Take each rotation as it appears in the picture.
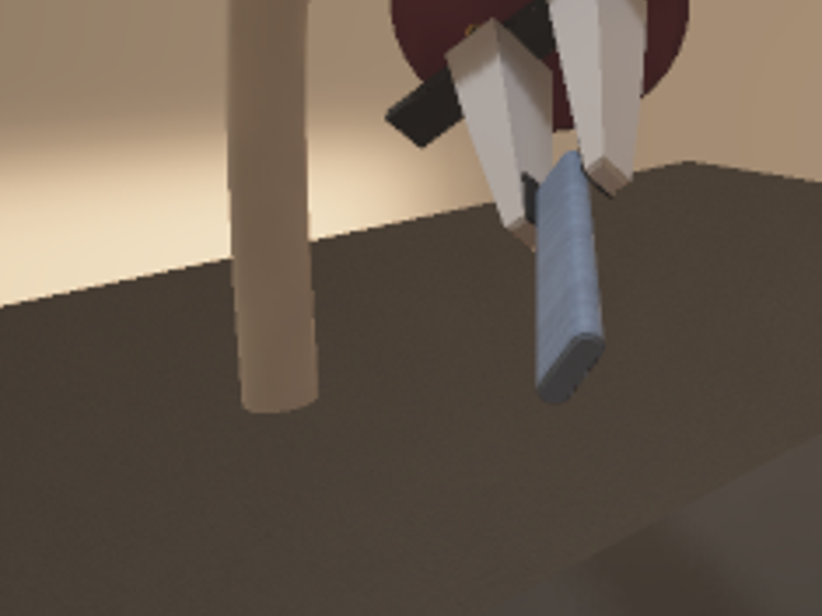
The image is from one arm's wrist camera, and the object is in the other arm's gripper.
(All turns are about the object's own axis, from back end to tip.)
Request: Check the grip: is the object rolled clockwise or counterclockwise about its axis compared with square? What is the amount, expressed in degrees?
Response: 16.1 degrees counterclockwise

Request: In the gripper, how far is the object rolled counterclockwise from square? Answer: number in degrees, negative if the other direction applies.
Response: 16.1
